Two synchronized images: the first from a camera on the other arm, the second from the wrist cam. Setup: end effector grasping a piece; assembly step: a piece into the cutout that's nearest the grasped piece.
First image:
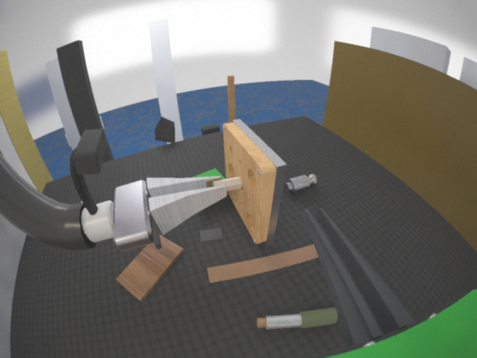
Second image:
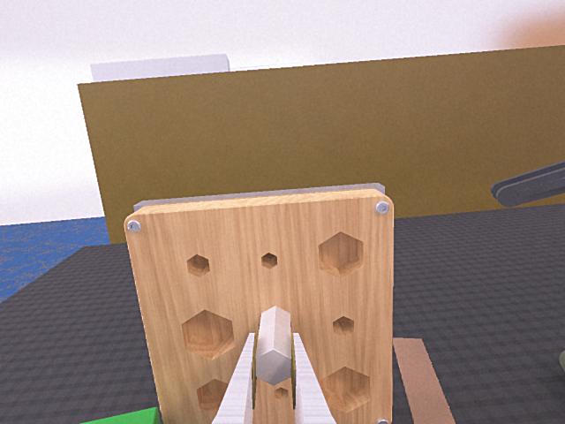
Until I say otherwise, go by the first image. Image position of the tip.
(240, 182)
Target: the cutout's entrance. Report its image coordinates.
(240, 185)
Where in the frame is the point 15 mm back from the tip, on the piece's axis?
(229, 184)
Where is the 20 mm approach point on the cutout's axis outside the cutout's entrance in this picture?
(226, 189)
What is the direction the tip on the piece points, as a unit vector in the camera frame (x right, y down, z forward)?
[0.93, -0.17, 0.31]
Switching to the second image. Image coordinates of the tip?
(275, 320)
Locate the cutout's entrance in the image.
(275, 331)
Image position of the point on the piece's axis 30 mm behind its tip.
(273, 359)
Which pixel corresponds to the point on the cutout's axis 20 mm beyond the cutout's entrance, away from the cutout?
(275, 359)
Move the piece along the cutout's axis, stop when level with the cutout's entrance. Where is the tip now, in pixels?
(275, 319)
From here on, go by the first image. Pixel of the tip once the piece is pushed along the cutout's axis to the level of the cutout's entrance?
(240, 182)
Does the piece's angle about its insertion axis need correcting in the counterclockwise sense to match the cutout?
Yes.
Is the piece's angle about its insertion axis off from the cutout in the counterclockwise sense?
No.
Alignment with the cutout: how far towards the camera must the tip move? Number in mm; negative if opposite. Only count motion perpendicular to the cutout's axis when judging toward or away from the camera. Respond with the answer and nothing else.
-4.8
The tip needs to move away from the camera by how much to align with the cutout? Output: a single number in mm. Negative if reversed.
4.8
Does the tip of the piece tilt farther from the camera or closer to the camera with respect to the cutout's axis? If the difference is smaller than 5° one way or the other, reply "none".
none
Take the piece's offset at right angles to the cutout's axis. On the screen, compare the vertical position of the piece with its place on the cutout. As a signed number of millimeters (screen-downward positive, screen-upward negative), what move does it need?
+4.2 mm
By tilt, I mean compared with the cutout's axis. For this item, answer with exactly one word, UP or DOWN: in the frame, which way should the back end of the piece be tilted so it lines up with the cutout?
DOWN
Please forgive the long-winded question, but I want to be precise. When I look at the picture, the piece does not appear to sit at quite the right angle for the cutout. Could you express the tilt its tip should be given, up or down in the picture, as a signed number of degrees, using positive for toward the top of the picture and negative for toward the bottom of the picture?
+4.0°
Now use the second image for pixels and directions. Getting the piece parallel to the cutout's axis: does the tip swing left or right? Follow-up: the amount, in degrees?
Left, 1.4°
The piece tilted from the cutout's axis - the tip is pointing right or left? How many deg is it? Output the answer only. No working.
Right, 1.4°
